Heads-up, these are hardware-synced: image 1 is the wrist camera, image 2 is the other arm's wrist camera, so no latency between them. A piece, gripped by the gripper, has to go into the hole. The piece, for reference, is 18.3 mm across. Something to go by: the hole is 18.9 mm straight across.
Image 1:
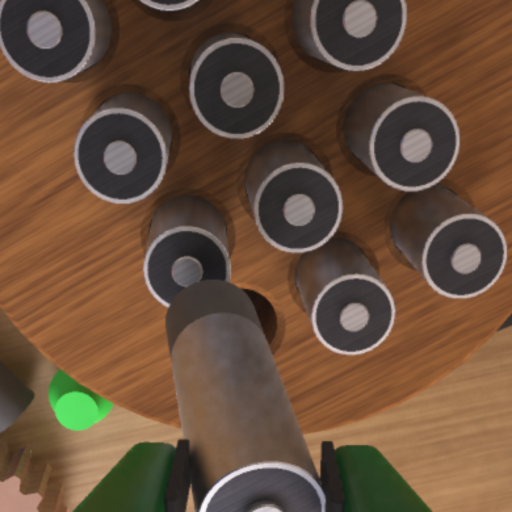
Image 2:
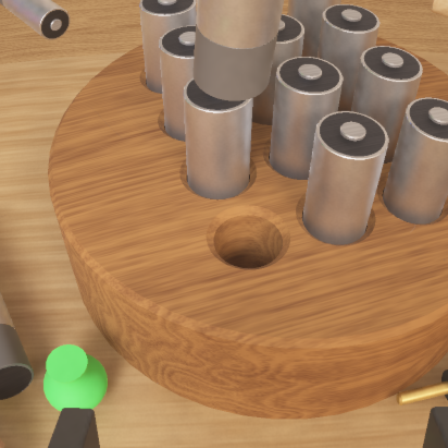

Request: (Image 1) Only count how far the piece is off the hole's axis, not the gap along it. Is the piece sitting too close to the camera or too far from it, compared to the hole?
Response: Too close
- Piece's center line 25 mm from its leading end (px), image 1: (226, 380)
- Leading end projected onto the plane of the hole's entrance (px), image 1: (207, 267)
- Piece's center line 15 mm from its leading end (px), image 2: (237, 27)

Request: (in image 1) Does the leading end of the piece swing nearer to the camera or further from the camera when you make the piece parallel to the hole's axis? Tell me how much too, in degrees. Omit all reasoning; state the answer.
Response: 6 deg further

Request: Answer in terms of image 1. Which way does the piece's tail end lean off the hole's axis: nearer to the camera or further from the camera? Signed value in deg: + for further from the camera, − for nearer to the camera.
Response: +6
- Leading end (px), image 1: (210, 321)
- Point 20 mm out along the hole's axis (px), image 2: (251, 183)
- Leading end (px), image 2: (231, 75)

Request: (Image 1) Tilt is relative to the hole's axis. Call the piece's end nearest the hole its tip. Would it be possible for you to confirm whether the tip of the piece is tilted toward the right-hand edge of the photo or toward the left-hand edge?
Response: It is tilted toward the left-hand edge.
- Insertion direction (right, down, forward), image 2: [-0.02, 0.54, 0.84]
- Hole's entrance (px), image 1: (240, 326)
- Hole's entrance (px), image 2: (248, 236)
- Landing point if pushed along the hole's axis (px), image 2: (229, 192)

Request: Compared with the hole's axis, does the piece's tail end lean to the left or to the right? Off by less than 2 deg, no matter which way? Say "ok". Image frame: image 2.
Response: Right

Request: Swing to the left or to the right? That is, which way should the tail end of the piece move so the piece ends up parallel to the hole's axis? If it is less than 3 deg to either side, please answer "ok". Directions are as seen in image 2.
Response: Left

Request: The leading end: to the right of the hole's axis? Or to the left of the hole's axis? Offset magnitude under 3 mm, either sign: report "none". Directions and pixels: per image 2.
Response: Left

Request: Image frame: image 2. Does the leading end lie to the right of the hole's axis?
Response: No
